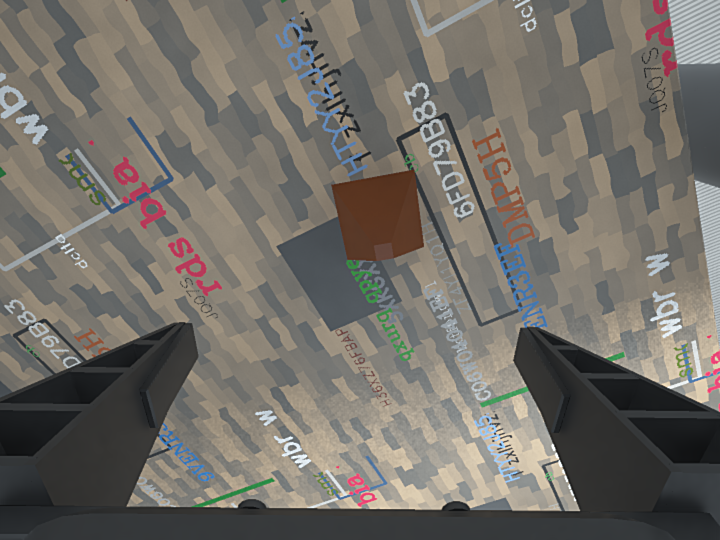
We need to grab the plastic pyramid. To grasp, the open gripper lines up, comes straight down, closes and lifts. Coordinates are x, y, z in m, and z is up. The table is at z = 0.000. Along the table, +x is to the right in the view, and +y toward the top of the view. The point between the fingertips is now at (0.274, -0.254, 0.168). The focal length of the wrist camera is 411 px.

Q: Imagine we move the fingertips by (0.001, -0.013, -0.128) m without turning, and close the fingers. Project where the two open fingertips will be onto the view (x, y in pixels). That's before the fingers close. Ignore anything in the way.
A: (274, 235) and (444, 238)

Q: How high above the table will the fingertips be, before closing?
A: 0.040 m

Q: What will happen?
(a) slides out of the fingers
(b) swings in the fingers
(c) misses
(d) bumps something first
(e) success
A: e

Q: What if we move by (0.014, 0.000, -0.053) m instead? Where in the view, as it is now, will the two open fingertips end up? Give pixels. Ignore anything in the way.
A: (269, 269) and (505, 272)

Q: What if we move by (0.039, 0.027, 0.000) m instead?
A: (311, 265) and (660, 269)
